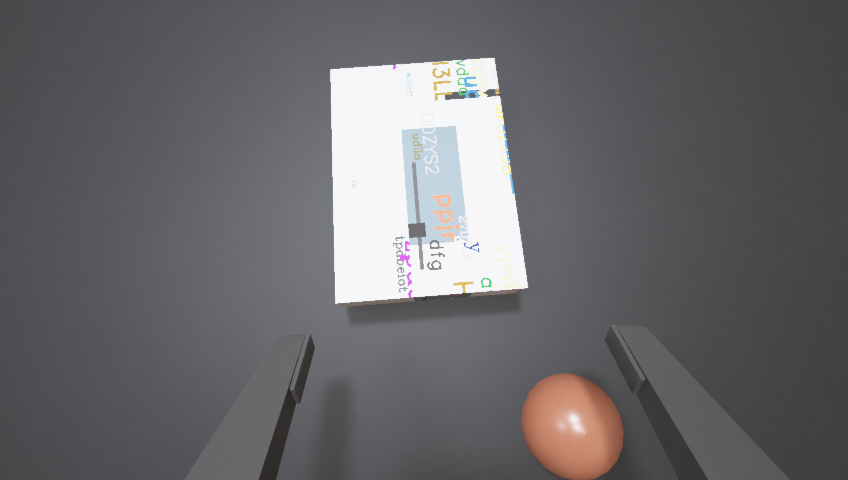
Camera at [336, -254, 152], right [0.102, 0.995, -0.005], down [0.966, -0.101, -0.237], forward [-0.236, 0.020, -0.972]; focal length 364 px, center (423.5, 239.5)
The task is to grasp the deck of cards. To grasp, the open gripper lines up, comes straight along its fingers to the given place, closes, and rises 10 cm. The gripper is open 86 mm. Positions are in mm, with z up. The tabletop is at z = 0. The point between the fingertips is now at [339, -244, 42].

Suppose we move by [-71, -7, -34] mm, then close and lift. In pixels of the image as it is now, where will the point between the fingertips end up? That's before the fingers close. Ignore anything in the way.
[414, 165]

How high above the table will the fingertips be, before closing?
9 mm

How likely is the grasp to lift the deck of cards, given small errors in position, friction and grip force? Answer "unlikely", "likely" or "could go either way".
likely
